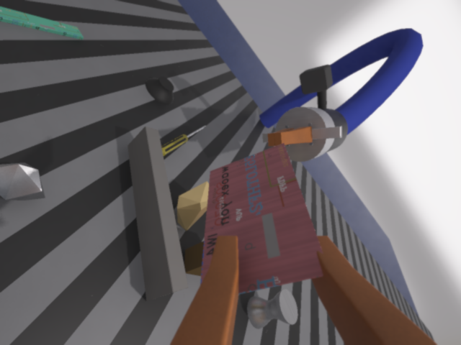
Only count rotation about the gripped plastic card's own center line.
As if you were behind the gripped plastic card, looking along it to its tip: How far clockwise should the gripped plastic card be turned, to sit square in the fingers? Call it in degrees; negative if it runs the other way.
25
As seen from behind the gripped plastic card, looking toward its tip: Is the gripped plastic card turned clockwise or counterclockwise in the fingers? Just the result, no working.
counterclockwise
